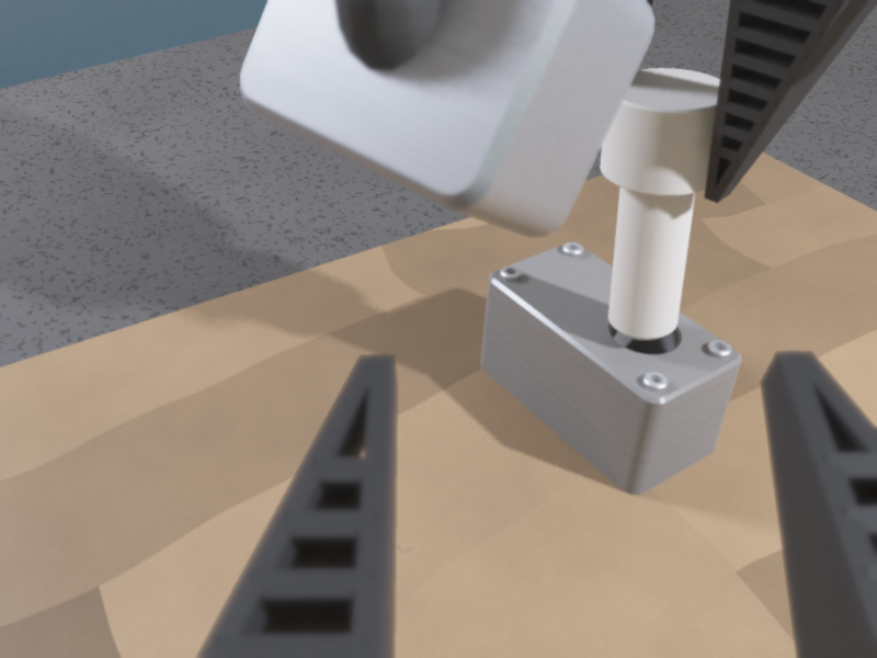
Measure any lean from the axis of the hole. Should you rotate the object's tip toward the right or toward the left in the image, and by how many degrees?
Toward the left, 5°

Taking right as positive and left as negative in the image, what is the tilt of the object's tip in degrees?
5°

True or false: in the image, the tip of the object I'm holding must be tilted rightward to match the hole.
False

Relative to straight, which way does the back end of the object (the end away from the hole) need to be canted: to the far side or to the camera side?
Camera side

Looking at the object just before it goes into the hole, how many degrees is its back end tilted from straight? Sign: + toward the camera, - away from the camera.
-2°

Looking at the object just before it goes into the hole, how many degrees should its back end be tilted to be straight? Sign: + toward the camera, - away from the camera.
+2°

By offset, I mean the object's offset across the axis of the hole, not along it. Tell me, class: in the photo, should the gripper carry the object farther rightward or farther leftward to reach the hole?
It should carry it farther rightward.

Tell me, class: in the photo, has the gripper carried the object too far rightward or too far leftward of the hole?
It has carried it too far leftward.

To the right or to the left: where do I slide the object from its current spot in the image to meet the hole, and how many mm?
To the right, 1 mm

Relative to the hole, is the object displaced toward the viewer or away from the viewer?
Toward the viewer

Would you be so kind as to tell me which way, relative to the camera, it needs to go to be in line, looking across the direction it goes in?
Away from the camera
